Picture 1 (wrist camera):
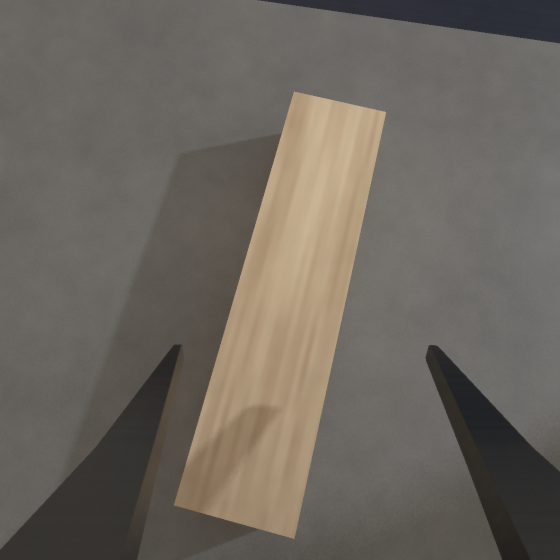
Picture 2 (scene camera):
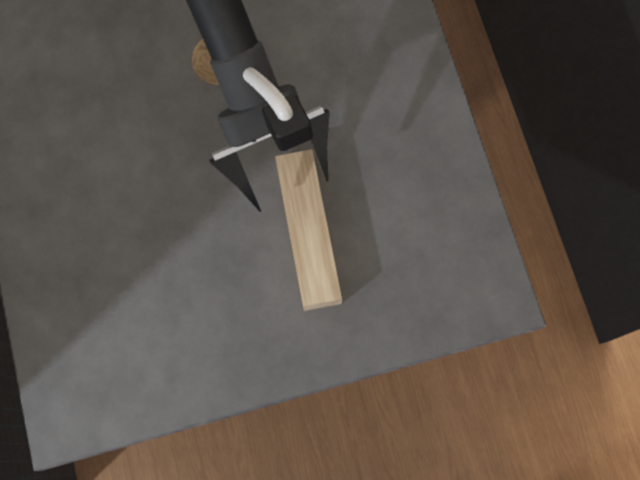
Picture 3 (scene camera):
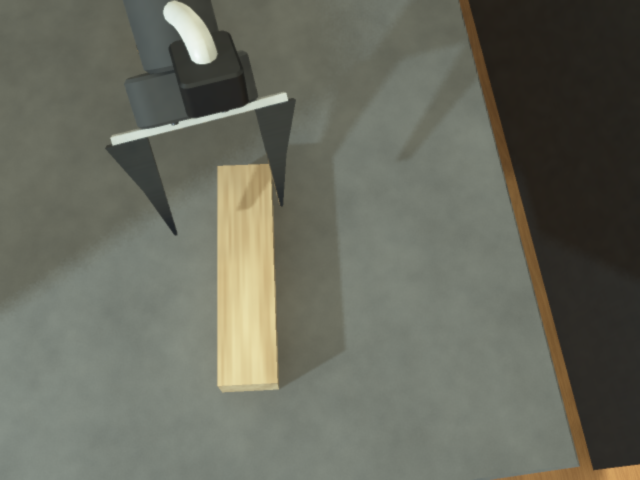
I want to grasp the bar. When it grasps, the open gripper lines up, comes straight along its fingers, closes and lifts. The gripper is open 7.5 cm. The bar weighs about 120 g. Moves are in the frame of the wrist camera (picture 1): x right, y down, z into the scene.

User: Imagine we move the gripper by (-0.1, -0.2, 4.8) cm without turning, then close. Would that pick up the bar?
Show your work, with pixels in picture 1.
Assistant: Open fingertips: (206, 327) and (385, 328)
Their height above the table: 0.9 cm
Way in: clear.
The fingers overlap it by 3.5 cm from their tips.
Width at the pads: 4.7 cm
Once gripped, the pads press on it about 10° from head-on.
Weight: about 120 g
Center of mass: (292, 291)
The pads can hold that.
Answer: Yes
